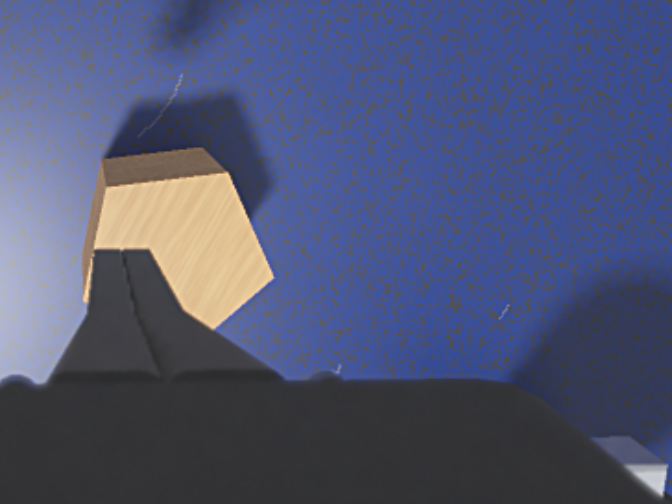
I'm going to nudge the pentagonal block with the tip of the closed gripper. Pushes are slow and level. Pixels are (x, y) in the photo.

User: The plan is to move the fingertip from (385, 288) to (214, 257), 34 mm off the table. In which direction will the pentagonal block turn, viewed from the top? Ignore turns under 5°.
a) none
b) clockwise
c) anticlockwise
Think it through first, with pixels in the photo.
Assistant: In the photo, it goes mostly left.
The center of mass is at (166, 238). Projected to the push's height, it's at (171, 250).
The push's line passes through the center of mass.
Pushing left, through the center of mass, slides it with almost no turn.
Answer: a
